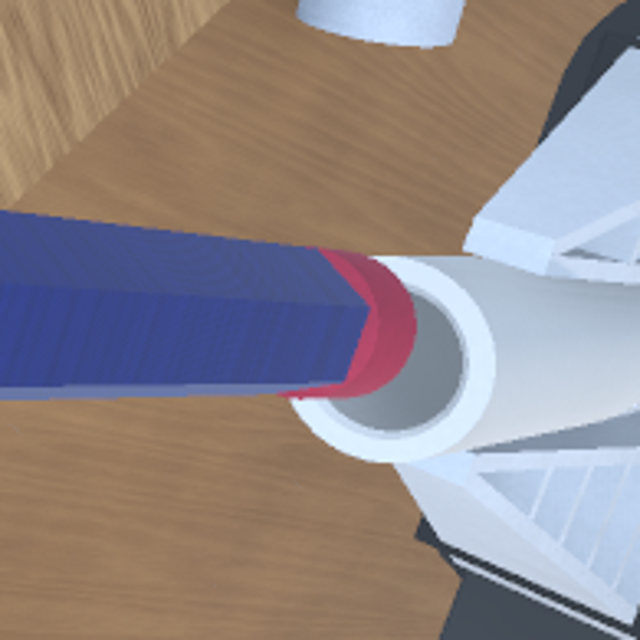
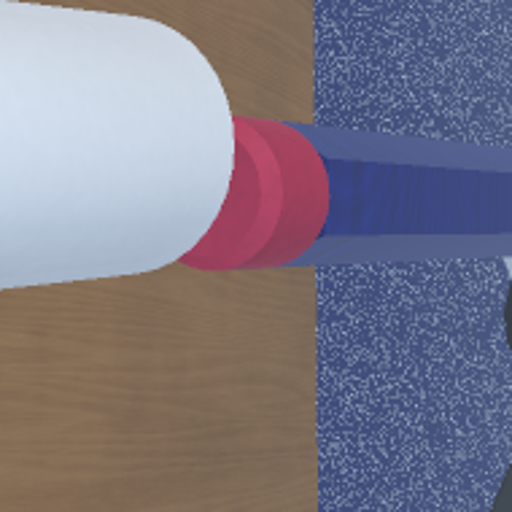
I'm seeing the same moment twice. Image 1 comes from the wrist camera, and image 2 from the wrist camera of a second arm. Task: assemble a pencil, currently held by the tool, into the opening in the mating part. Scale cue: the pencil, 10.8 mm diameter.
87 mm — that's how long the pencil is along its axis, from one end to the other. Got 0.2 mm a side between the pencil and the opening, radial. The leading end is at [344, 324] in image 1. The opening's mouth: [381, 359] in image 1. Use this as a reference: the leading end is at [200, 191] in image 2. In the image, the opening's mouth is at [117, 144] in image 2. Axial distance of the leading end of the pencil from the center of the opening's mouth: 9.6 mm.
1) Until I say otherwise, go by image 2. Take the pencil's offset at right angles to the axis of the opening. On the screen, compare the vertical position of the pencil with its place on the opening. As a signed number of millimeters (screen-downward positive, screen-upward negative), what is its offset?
+3 mm
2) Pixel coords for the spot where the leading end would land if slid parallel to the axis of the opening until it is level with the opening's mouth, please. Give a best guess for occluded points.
[118, 194]
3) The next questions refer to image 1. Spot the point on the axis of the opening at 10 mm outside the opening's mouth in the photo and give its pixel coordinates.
[327, 364]
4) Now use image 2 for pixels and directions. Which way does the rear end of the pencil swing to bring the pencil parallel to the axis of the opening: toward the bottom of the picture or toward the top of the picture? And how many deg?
up, 2 deg
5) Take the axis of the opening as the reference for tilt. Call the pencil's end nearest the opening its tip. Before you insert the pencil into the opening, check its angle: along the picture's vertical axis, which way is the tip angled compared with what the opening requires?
Up
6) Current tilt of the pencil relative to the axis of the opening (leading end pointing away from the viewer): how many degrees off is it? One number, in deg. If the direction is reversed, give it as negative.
-1
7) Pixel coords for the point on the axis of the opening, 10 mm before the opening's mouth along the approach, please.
[203, 145]
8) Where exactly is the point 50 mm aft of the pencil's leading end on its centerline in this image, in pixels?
[479, 201]
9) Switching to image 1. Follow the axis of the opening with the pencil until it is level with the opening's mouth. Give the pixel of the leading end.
[395, 321]
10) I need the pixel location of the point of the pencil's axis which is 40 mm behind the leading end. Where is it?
[47, 310]
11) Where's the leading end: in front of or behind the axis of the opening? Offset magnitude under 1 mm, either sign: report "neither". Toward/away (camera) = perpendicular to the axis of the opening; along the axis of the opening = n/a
in front
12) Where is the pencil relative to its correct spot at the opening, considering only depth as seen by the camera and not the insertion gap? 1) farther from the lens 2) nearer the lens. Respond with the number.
2
